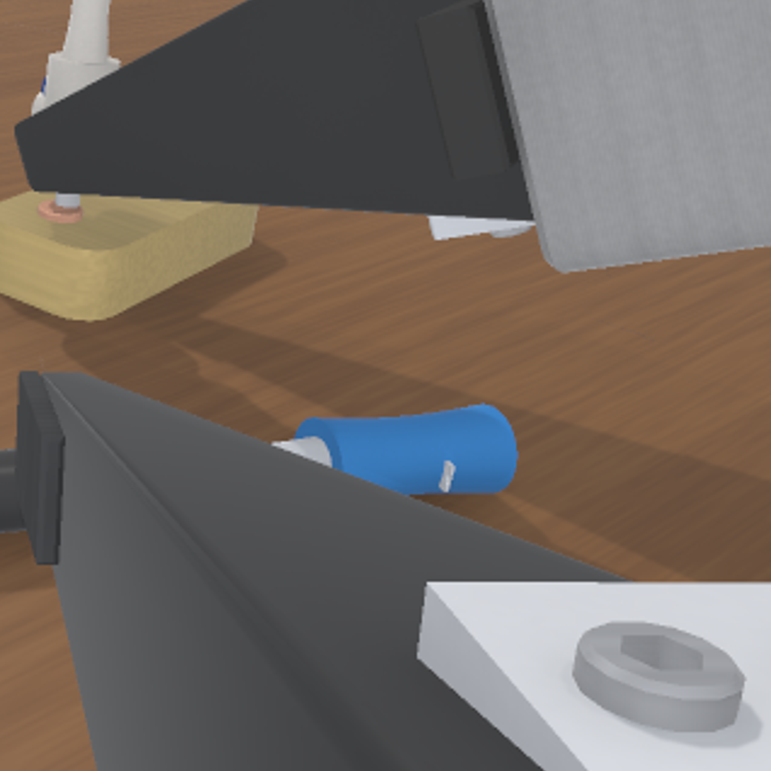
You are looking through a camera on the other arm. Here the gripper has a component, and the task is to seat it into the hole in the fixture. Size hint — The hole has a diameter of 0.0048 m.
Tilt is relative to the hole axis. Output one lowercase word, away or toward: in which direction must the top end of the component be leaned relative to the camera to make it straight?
toward

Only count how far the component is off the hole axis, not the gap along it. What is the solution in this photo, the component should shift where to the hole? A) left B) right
A
